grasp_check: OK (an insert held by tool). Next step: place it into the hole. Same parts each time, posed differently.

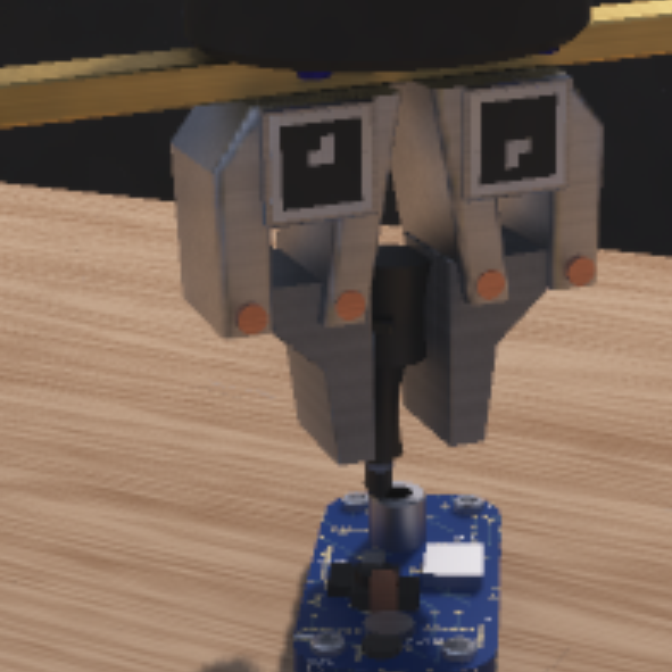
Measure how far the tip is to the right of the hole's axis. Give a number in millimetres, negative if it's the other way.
-3.1

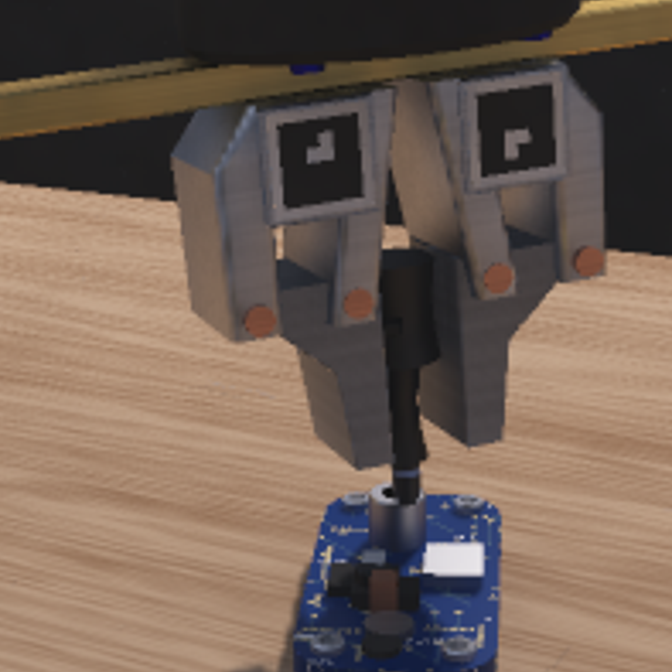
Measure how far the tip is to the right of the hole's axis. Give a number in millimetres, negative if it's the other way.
1.8

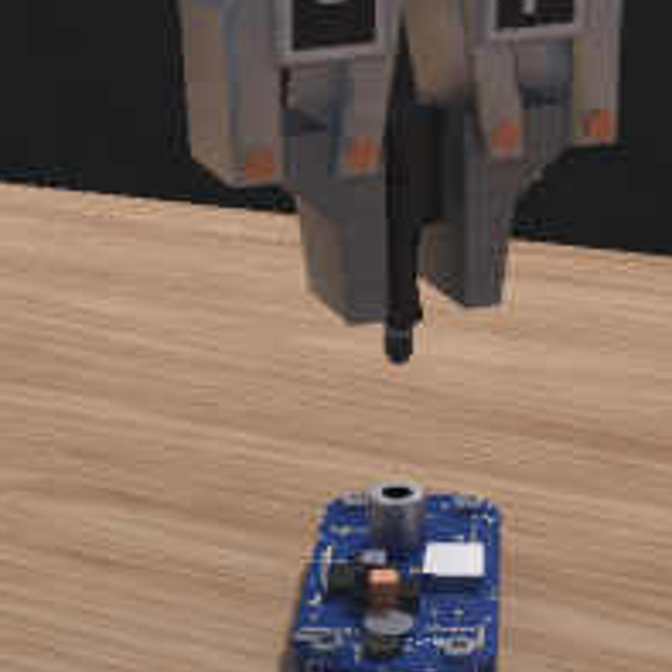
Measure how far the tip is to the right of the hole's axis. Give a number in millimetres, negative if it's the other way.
0.5

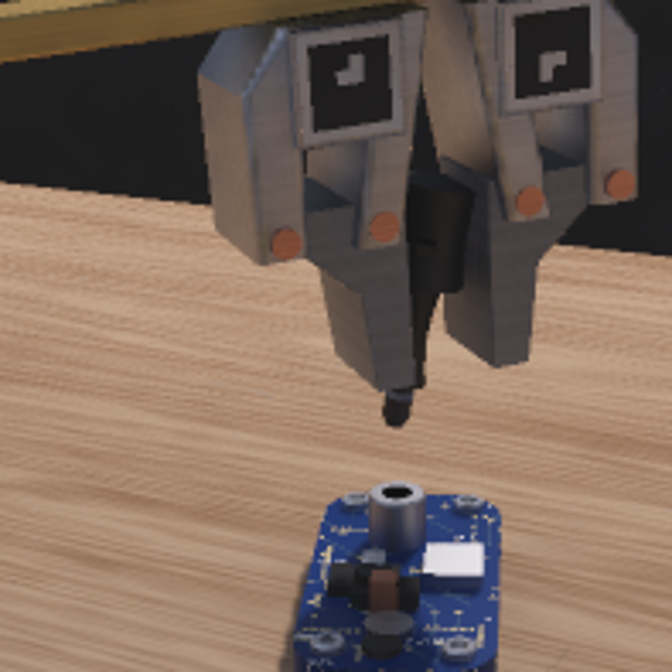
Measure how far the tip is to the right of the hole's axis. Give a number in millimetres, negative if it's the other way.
-0.4

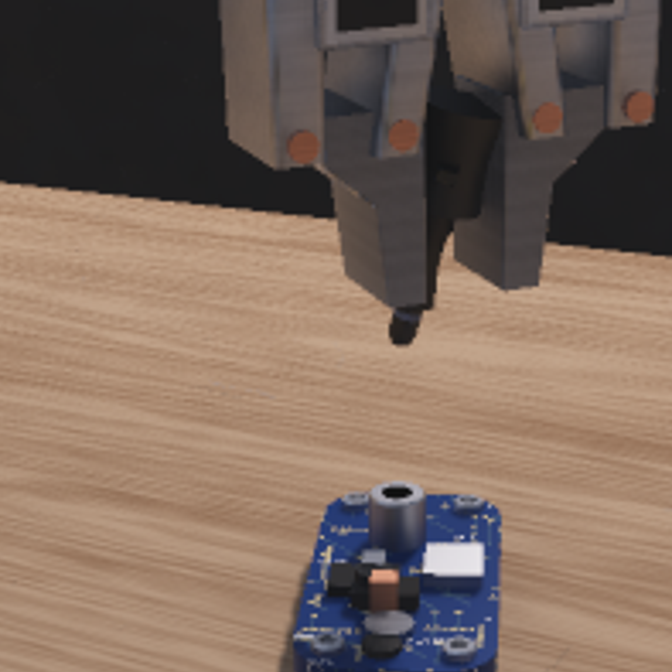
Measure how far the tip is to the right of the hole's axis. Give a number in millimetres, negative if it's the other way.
0.6

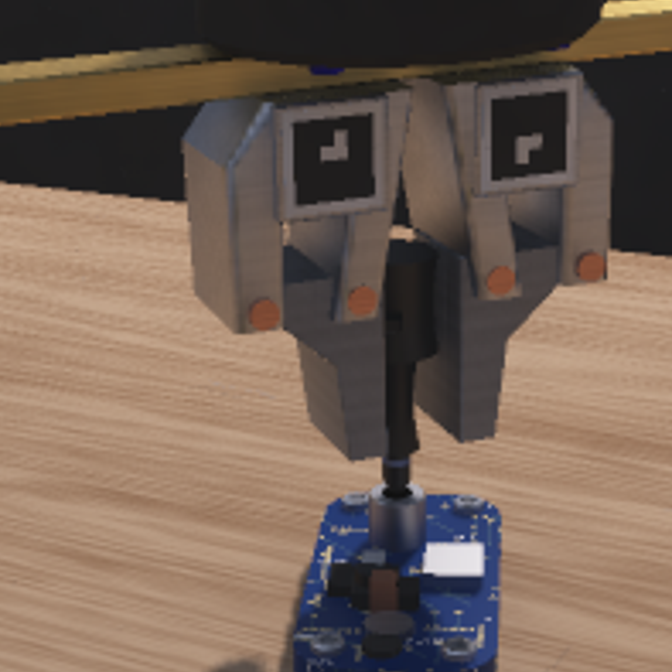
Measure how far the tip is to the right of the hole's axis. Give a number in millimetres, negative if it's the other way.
0.0

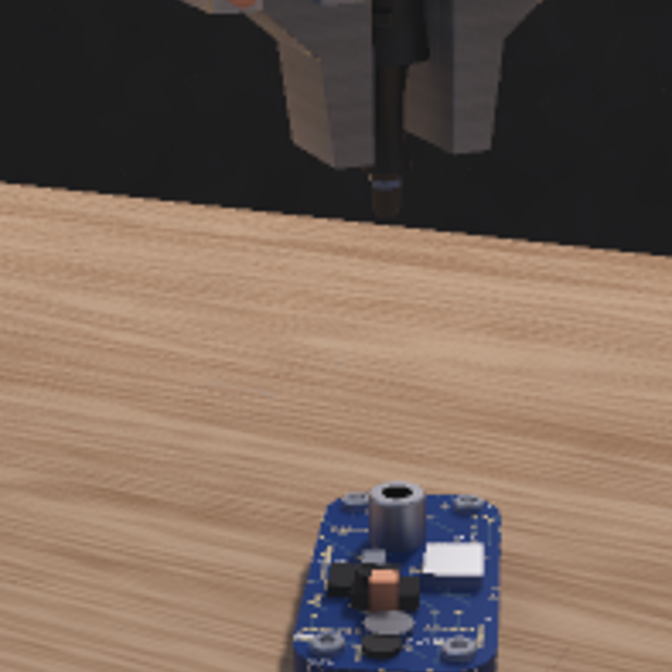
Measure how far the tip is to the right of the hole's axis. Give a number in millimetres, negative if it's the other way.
-1.2

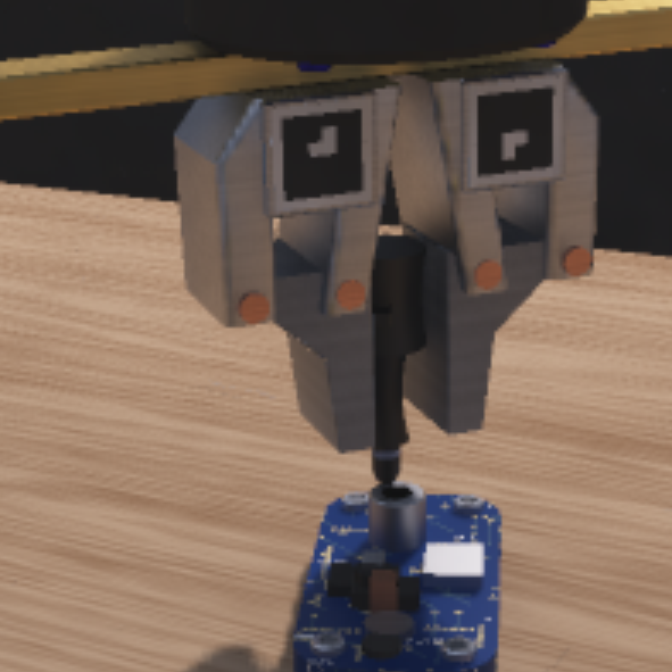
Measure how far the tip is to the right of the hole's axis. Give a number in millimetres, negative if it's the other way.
-1.7
